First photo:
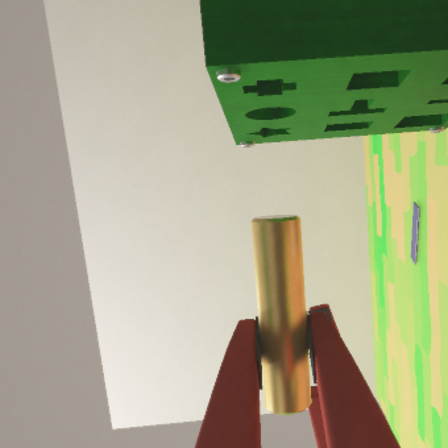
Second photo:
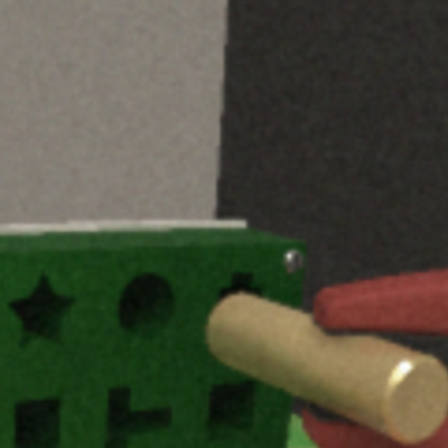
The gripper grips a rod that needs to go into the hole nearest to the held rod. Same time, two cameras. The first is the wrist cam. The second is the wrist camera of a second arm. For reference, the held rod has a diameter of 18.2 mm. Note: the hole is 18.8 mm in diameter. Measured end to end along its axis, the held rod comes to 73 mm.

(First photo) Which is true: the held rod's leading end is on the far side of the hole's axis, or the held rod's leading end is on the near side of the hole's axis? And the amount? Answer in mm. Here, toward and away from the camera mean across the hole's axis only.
Near side, 2 mm
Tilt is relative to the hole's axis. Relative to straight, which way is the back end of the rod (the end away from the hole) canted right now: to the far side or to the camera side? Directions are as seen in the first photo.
Far side
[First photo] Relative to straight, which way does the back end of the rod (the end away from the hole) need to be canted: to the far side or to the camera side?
Camera side
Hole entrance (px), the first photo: (270,113)
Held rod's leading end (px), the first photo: (275,216)
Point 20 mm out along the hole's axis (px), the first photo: (275,169)
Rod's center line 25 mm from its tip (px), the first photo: (280,283)
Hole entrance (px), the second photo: (146,306)
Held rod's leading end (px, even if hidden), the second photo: (236,329)
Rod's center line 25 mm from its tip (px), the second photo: (291,350)
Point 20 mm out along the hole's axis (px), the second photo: (189,321)
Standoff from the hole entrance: 37 mm
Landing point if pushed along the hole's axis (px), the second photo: (152,300)
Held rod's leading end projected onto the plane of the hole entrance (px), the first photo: (266,112)
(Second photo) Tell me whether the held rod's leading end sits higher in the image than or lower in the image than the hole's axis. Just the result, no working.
Higher
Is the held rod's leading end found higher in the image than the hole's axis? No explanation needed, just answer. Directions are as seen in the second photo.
Yes
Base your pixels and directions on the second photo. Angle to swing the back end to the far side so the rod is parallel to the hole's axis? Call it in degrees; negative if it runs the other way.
+7
